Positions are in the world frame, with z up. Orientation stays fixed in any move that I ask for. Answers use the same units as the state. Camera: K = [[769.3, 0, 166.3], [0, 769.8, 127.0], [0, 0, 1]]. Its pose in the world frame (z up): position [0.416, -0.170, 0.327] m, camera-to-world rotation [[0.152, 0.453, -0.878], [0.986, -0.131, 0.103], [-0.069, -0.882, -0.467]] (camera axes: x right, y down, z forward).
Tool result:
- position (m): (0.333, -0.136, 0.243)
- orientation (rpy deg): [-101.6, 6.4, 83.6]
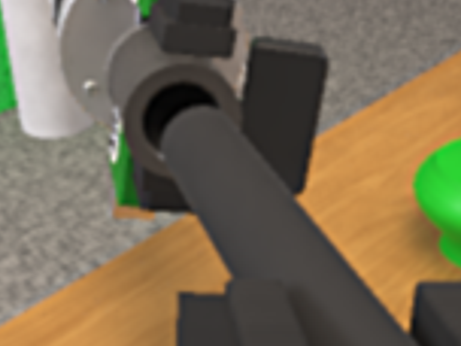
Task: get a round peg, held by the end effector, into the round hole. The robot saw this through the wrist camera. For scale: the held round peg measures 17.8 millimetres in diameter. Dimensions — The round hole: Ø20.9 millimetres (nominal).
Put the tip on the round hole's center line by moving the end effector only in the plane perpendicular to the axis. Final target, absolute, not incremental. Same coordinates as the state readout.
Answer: (0.333, -0.136, 0.239)
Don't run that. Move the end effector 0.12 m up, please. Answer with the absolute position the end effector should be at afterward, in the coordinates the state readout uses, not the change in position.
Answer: (0.333, -0.136, 0.363)
